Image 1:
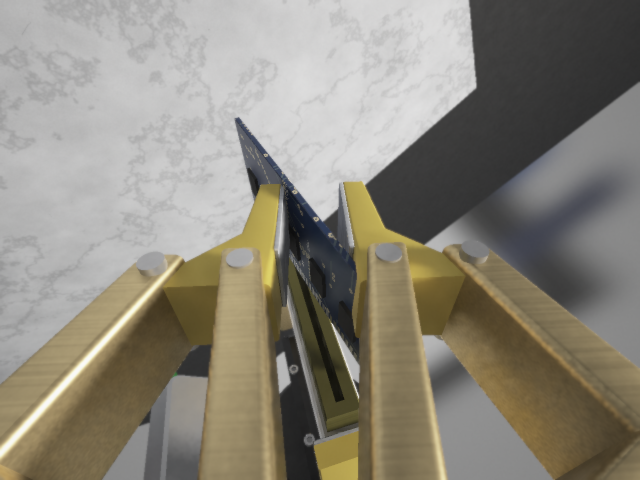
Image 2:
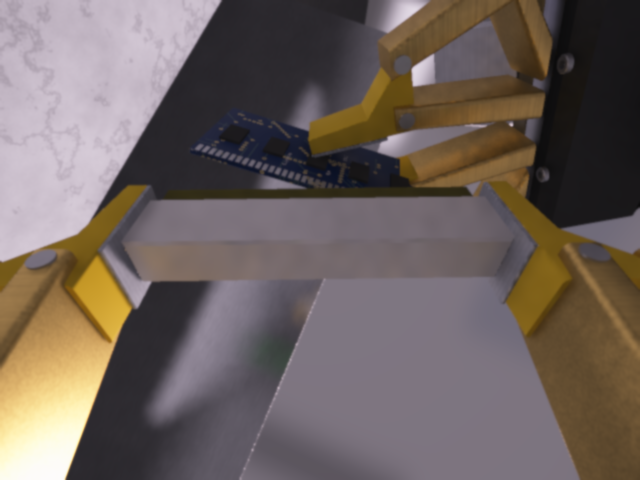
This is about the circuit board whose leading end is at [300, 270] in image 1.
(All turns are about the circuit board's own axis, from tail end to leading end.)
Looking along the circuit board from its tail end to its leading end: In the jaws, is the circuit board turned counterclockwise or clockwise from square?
counterclockwise

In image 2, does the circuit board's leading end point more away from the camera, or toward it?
toward

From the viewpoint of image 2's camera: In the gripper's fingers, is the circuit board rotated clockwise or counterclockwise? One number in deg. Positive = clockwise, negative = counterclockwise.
+28

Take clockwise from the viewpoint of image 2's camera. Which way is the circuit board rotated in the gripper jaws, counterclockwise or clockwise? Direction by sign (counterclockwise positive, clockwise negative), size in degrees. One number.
-28

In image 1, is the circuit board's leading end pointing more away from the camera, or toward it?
away
